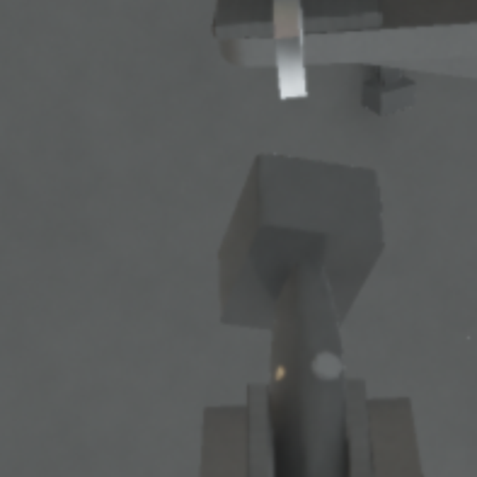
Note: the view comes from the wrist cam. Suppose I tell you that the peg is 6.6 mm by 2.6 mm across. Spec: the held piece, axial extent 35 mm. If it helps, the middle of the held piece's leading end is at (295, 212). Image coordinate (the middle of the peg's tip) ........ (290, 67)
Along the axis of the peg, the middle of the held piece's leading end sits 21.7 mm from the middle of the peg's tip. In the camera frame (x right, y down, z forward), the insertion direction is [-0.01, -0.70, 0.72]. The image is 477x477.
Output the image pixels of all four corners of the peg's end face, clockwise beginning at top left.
(274, 38), (300, 36), (305, 95), (281, 97)
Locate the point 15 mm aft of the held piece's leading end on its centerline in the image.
(302, 348)
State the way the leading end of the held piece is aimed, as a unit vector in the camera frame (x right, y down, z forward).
[-0.04, -0.89, 0.45]
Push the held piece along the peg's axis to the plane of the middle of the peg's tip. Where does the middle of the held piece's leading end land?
(290, 96)
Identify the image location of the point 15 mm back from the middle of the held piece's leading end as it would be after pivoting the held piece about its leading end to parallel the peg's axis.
(299, 309)
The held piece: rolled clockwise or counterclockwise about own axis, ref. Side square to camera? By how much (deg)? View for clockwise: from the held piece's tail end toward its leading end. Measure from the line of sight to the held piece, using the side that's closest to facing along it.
18° clockwise
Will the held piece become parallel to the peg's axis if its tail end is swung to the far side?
No
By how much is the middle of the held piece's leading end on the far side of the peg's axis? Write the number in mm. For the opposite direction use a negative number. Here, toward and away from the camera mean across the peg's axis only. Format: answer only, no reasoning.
3
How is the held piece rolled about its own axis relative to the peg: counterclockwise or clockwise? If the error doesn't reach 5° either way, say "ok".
Clockwise
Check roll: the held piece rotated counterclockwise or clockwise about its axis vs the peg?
Clockwise
